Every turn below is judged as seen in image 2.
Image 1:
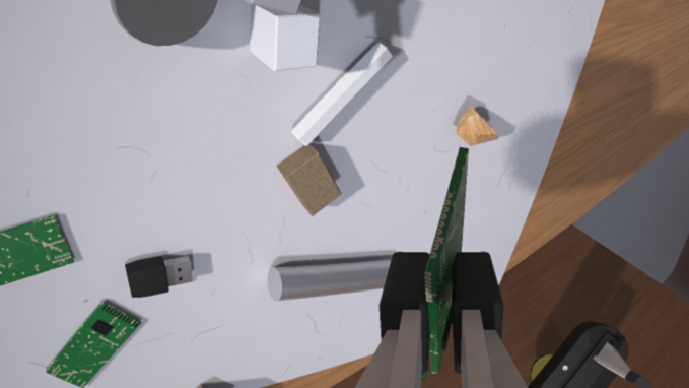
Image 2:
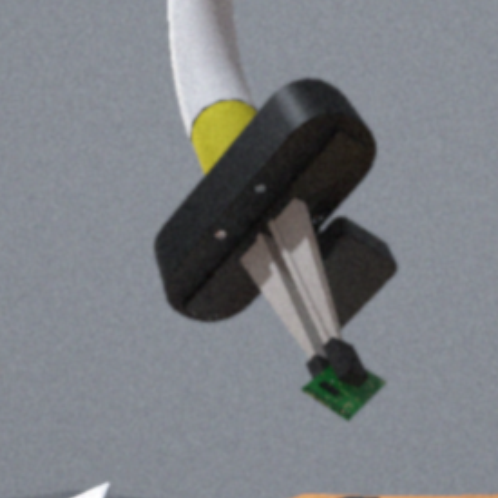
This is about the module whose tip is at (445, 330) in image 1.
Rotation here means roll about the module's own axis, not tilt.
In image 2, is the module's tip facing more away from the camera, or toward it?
Toward
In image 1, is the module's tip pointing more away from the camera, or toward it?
Away
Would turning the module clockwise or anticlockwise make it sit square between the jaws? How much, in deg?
Clockwise, 13 degrees
